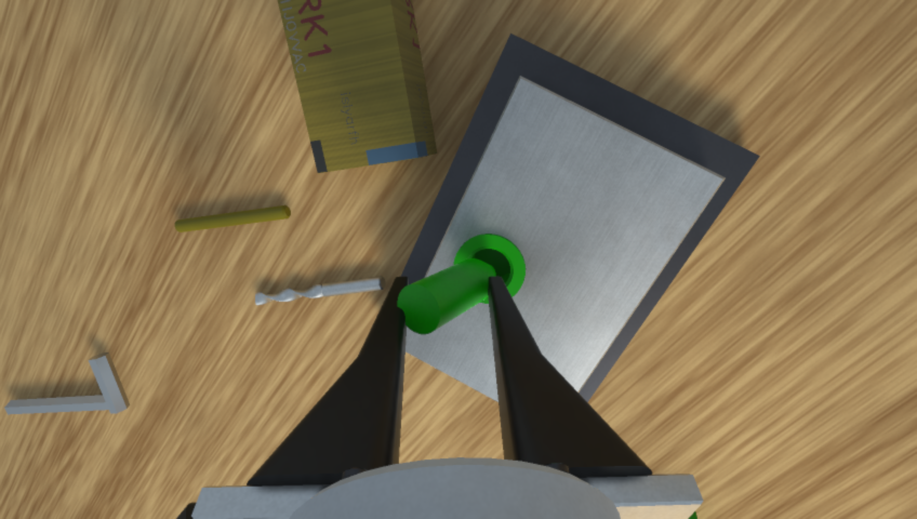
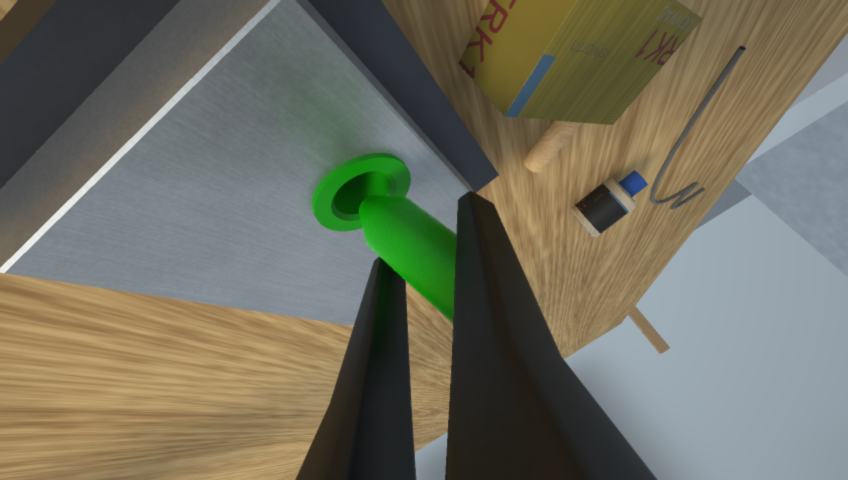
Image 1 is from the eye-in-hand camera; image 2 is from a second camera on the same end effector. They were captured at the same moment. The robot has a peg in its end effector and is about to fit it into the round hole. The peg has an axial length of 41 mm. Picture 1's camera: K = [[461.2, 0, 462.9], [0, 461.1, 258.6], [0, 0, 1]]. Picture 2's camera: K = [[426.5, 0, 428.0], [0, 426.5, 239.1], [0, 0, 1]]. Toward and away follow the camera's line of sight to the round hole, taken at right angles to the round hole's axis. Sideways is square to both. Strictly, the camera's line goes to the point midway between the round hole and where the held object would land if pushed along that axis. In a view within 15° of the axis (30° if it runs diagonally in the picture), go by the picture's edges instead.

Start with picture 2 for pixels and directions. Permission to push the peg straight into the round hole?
Not yet. Swing the peg's back end 15 degrees left and 12 degrees away from the camera, pivoting on its tip. Then guide it straight in.
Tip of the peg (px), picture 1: (487, 273)
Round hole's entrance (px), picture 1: (488, 270)
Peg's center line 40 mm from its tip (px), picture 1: (419, 309)
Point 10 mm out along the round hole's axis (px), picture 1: (484, 279)
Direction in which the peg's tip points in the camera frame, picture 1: [0.51, -0.22, 0.83]
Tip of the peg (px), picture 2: (370, 207)
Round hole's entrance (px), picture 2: (364, 197)
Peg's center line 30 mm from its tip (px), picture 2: (451, 274)
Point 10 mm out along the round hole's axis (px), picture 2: (381, 226)
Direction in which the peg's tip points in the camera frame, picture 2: [-0.63, -0.50, 0.59]
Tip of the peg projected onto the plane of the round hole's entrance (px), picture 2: (364, 197)
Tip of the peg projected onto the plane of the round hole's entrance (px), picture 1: (488, 270)
